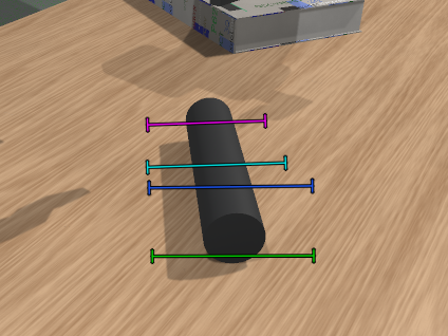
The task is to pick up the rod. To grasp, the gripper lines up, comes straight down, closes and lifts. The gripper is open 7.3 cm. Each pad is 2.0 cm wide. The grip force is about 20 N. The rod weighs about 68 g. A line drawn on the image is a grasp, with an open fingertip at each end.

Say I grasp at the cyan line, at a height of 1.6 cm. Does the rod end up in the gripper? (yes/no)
yes
